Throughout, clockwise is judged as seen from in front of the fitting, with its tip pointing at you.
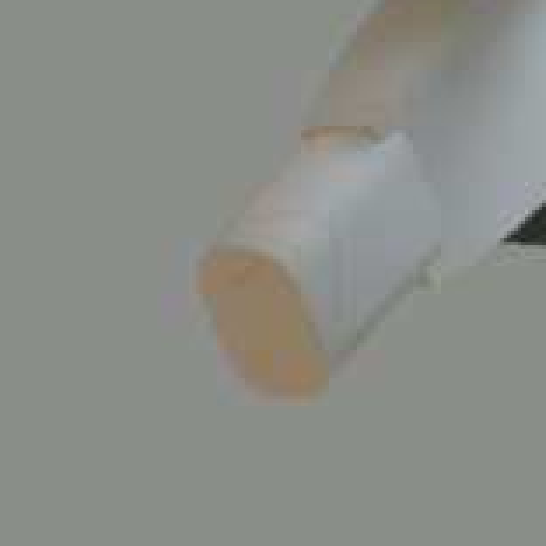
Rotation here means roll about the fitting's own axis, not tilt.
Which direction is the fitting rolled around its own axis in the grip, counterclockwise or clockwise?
counterclockwise
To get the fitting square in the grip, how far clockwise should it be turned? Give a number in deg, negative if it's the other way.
+16
